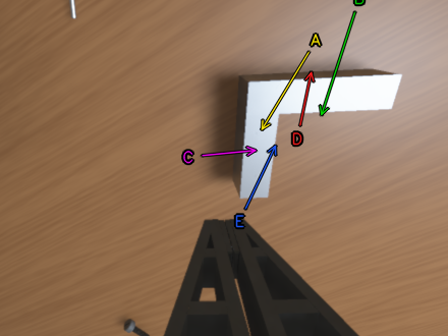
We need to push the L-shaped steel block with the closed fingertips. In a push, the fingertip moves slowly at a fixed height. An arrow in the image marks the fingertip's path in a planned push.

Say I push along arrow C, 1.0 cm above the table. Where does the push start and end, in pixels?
From (202, 155) to (255, 150)

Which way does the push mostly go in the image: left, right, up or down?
right

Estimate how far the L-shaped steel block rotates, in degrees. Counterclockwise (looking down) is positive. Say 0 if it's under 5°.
16
